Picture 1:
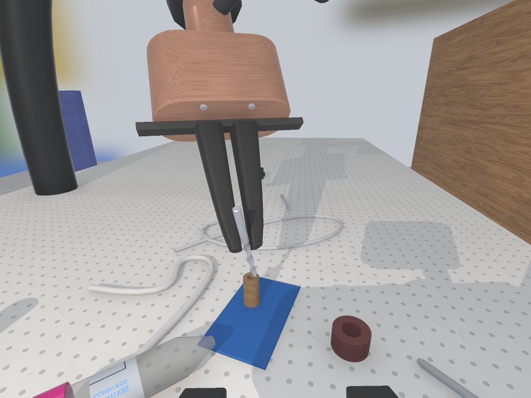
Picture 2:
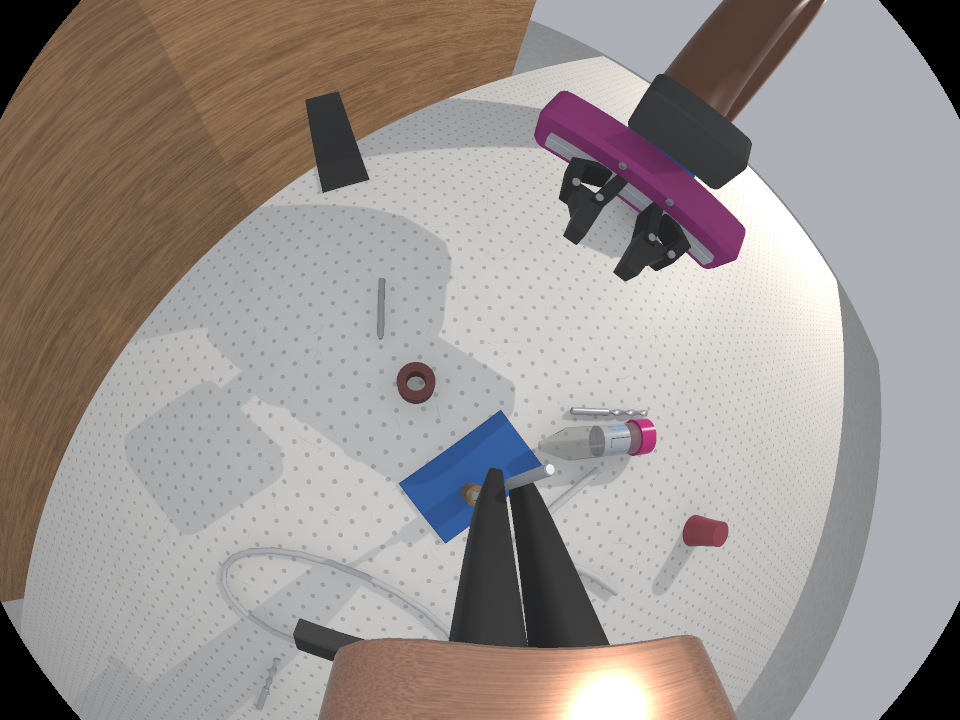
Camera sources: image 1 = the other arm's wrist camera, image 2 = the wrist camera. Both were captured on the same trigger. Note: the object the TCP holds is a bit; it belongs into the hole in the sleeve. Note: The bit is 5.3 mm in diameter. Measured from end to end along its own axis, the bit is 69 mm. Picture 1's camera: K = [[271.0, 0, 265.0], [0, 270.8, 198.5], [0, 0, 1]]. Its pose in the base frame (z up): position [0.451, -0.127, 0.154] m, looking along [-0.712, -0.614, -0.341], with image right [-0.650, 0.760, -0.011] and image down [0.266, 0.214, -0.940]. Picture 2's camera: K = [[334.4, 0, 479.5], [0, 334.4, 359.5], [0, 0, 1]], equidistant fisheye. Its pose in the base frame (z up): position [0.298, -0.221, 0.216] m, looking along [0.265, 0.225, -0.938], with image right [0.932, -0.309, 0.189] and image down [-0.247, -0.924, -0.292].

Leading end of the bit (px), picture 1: (254, 274)
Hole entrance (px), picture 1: (251, 277)
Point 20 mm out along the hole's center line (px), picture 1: (250, 254)
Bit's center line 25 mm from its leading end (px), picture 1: (248, 254)
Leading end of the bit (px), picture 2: (473, 495)
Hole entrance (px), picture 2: (477, 496)
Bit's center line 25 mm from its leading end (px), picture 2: (495, 488)
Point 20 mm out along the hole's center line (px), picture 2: (484, 500)
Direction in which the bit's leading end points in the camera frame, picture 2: [-0.45, 0.48, 0.76]
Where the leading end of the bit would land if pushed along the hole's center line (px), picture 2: (473, 495)
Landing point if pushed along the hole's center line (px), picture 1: (254, 276)
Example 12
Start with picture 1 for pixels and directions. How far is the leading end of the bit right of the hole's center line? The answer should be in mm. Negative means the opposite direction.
2
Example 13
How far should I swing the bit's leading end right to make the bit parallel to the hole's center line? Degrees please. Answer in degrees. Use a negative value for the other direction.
-8
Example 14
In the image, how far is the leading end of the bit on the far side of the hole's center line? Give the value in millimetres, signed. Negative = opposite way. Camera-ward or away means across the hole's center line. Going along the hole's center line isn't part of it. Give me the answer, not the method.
0
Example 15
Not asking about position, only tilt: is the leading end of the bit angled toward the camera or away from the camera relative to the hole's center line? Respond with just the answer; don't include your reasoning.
Away
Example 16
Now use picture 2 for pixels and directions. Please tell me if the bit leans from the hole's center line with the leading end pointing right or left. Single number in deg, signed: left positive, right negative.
16
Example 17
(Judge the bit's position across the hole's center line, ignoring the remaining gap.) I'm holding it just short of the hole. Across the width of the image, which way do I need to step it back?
To the right.
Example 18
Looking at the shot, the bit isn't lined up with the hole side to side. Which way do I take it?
Right
